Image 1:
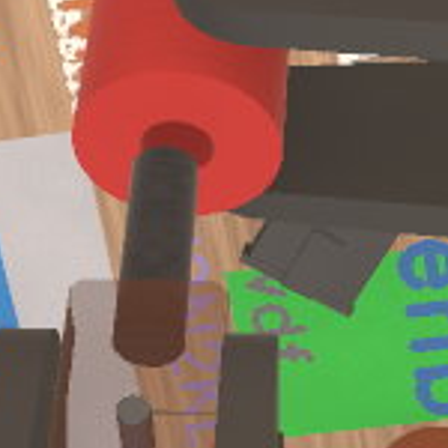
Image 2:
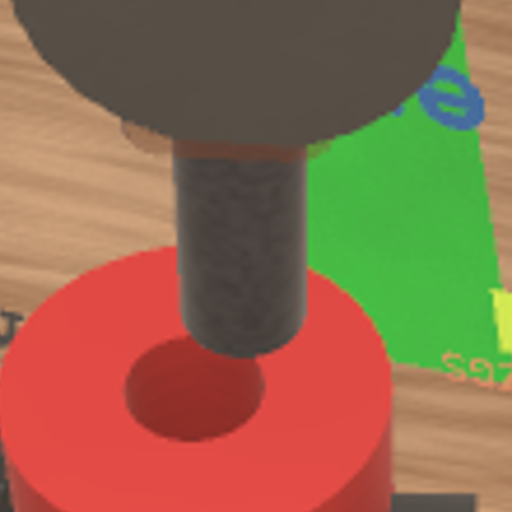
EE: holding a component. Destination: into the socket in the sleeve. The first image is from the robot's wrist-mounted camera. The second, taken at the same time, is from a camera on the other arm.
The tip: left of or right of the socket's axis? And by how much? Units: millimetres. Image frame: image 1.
0.8 mm left
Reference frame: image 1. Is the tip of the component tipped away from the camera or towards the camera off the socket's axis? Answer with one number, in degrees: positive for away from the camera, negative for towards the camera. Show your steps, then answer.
Tip at [165, 168]
20 mm back along its center line: [147, 351]
If it were straight, that would be at [143, 357]
The difference has a component of 5.9 px towards the camera
At about 7.46 px/mm, that's 5.9 / 7.46 = 0.8 mm
Its rear end leans asin(0.8 / 20) = 2° that way, so its tip points away from the camera
So: 2
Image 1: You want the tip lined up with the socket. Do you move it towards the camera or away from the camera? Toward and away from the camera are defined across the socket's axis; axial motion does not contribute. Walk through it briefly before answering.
Image 1: tip at [165, 168], socket at [177, 147]
Image 2: tip at [243, 312], socket at [194, 387]
Let g be the gap along the axis, d the offset away from image 1's camera, and s the offset to the right in image 1
s ≈ -0.8 mm
In image 1 it looks 1.9 mm out along the axis: 0.74 g + 0.67 d = 1.9
In image 2 it looks 2.6 mm across the axis (right is positive): -0.96 d - 0.3 s = 2.6
Solving: g = 4.8 mm, d = -2.5 mm
So: away
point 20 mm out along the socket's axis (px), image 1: [156, 328]
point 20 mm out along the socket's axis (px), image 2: [162, 67]
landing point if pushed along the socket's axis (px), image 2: [248, 382]
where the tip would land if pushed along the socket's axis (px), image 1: [170, 127]
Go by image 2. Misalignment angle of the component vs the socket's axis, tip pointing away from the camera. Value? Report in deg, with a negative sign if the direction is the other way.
1
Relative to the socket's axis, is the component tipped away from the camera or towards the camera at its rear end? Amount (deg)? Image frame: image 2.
1 degree towards
